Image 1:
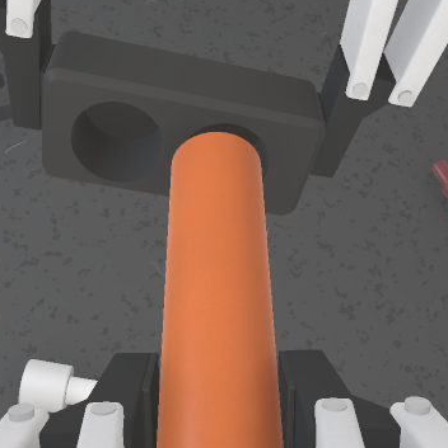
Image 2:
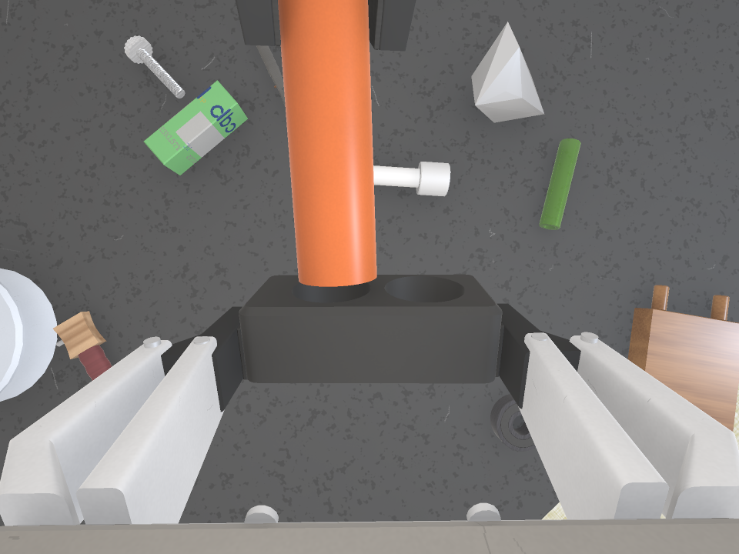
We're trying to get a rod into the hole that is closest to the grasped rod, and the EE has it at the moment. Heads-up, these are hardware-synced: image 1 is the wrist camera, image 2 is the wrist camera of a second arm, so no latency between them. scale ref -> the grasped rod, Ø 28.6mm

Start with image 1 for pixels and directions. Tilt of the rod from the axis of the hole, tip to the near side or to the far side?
Near side

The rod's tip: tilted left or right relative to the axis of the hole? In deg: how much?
0°

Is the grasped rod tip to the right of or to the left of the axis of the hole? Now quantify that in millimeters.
Left, 2.4 mm

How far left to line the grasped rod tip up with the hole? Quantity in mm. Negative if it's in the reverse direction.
-2.4

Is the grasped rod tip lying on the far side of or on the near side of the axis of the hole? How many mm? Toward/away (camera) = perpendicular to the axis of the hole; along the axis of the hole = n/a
Near side, 1.1 mm
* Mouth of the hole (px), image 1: (223, 163)
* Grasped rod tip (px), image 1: (216, 168)
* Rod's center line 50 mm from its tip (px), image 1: (217, 292)
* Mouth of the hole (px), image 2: (331, 288)
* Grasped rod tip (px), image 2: (338, 277)
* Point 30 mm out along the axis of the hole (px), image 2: (328, 206)
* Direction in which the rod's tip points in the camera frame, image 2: [0.04, 0.98, 0.20]
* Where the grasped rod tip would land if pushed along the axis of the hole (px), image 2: (338, 288)
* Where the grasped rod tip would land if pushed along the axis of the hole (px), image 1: (216, 160)

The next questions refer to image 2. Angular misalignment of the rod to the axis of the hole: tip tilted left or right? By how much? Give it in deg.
Right, 1°
